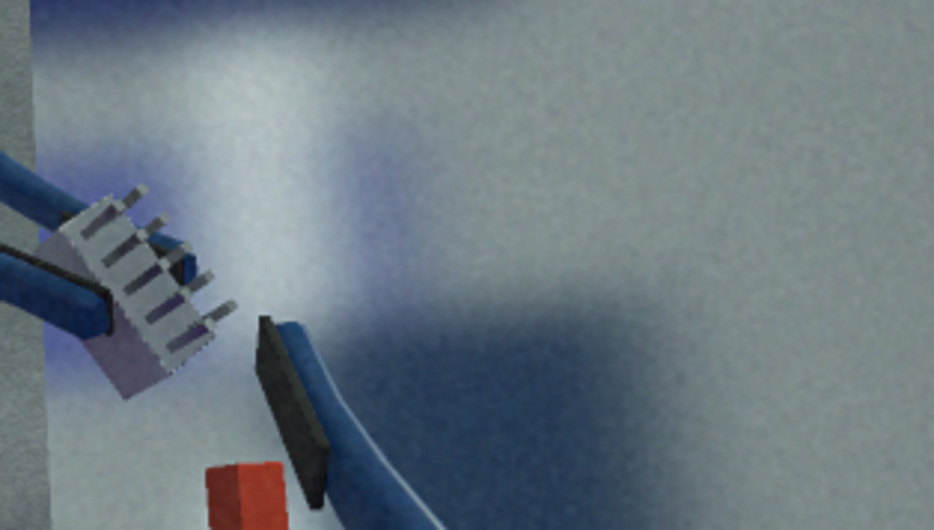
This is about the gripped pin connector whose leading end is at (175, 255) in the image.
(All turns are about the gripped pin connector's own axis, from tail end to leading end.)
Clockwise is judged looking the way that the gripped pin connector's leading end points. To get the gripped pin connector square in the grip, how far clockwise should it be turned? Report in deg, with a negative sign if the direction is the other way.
-8.0
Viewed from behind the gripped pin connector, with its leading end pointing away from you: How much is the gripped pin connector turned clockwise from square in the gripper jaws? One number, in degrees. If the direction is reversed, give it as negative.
8.0
